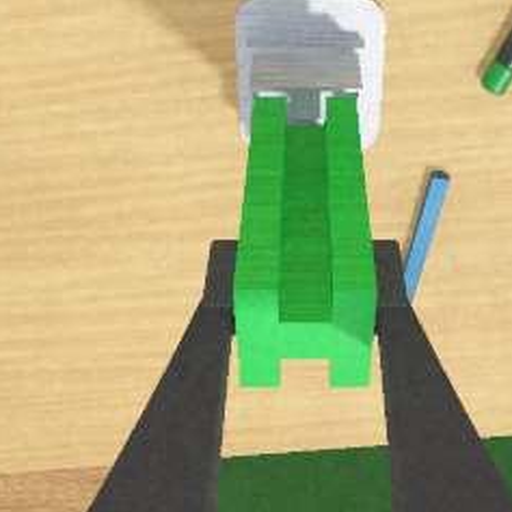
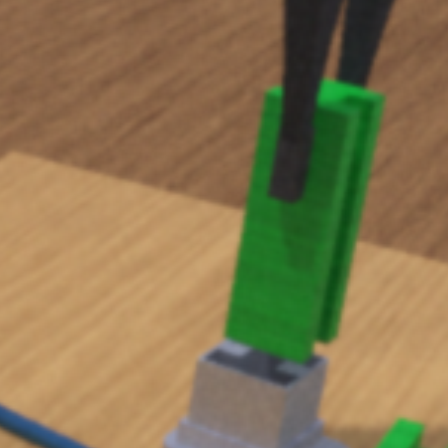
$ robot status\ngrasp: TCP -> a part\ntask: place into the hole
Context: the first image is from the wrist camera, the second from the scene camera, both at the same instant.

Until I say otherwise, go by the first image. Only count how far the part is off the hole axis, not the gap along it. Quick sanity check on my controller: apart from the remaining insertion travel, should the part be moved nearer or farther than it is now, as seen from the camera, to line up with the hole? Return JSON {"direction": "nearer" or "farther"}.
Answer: {"direction": "farther"}

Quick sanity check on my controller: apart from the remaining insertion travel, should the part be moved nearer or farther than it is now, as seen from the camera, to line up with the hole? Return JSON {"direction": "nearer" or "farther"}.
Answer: {"direction": "farther"}

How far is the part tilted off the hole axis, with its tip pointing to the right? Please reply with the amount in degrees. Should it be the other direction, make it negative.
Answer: 0.0
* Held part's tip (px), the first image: (305, 140)
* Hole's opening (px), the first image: (305, 138)
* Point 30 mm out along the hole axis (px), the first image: (305, 194)
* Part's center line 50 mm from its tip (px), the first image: (305, 246)
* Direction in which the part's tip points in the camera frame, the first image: [-0.02, -0.63, 0.77]
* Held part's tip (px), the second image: (280, 337)
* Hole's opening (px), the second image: (263, 358)
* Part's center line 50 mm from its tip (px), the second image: (307, 192)
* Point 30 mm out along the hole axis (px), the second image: (279, 274)
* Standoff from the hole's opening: 9 mm
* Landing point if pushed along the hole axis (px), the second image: (275, 362)
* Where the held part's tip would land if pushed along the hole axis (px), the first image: (305, 125)

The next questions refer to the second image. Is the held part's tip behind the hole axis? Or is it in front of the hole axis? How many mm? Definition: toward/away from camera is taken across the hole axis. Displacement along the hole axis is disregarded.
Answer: In front, 2 mm

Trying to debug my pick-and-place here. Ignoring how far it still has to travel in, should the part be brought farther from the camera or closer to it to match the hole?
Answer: Farther
